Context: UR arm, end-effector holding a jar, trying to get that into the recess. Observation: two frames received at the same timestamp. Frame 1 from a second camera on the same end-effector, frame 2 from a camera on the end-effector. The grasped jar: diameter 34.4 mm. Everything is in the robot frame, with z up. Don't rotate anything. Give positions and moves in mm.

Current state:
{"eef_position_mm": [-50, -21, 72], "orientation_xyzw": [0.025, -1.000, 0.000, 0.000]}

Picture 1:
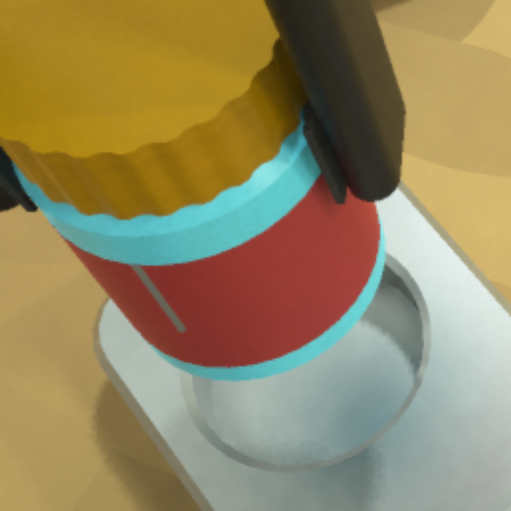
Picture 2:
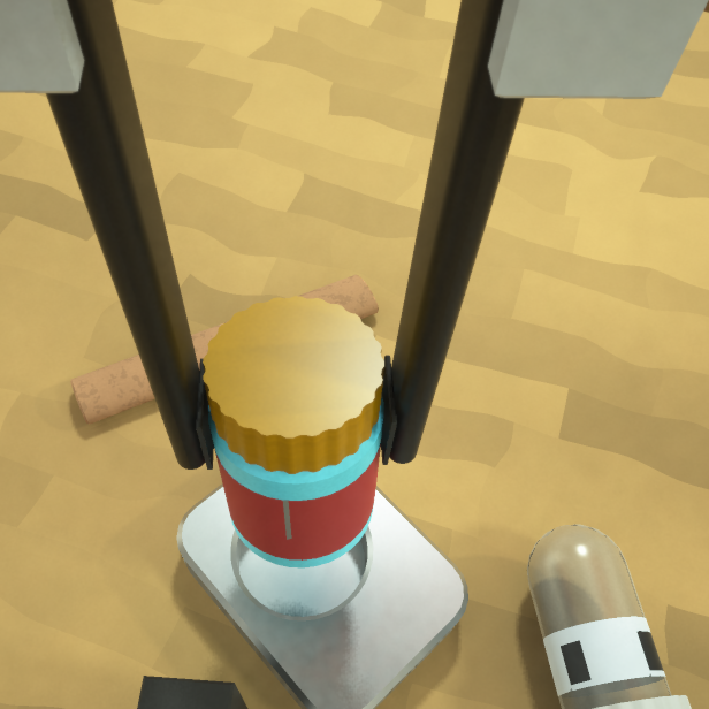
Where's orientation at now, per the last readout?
[0.025, -1.000, 0.000, 0.000]
